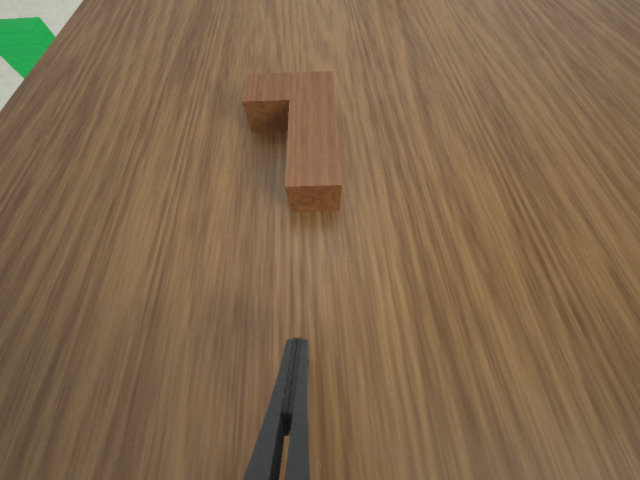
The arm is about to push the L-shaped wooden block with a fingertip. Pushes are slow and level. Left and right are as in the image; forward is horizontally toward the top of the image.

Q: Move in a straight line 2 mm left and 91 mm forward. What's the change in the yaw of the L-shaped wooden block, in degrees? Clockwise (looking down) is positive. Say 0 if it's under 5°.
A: 0

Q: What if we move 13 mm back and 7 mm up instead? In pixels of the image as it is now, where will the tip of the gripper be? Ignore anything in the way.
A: (294, 392)
